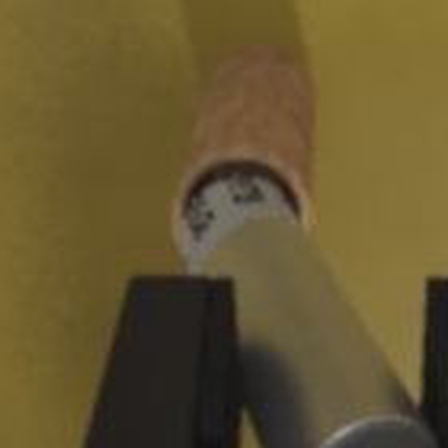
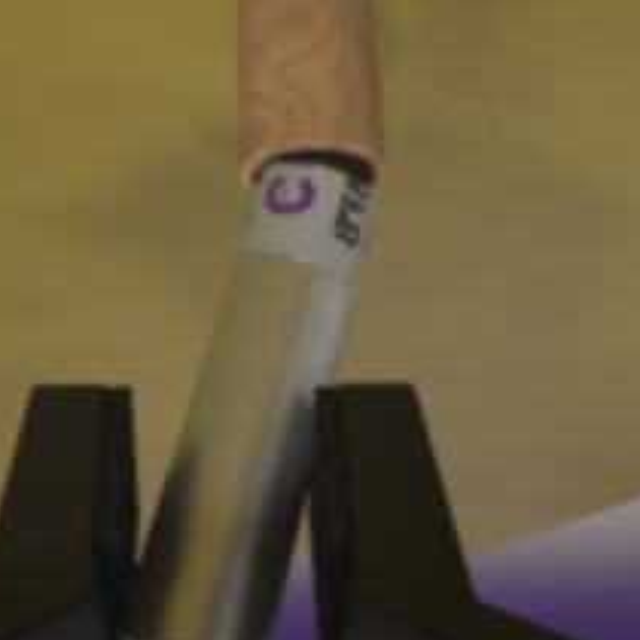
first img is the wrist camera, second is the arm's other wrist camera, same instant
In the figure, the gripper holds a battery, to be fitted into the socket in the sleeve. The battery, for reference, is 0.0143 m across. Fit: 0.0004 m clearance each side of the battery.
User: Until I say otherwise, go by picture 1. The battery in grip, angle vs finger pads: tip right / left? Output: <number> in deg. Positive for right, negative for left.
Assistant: -18
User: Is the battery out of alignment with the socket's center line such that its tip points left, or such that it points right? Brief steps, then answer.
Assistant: Tip at (235, 230)
30 mm back along its center line: (306, 366)
If it were straight, that would be at (212, 367)
The difference has a component of 92.4 px right
At about 9.99 px/mm, that's 92.4 / 9.99 = 9.2 mm
Its tail end leans asin(9.2 / 30) = 18° that way, so its tip points left
So: Left
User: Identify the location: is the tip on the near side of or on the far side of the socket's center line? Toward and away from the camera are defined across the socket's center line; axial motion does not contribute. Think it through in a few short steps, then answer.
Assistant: Picture 1: tip at (235, 230), socket at (241, 217)
Picture 2: tip at (319, 190), socket at (313, 176)
Let g be the gap along the axis, d the offset away from picture 1's camera, and s the offset to the right in picture 1
s ≈ -0.4 mm
In picture 1 it looks 1.6 mm out along the axis: 0.42 g + 0.91 d = 1.6
In picture 2 it looks 1.7 mm out along the axis: 0.91 g - 0.39 d - 0.1 s = 1.7
Solving: g = 2.2 mm, d = 0.8 mm
So: Far side
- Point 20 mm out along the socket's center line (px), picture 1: (228, 298)
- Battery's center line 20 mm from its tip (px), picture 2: (273, 353)
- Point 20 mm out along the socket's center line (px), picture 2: (323, 345)
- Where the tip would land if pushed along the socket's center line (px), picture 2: (318, 173)
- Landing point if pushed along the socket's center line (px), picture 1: (237, 222)
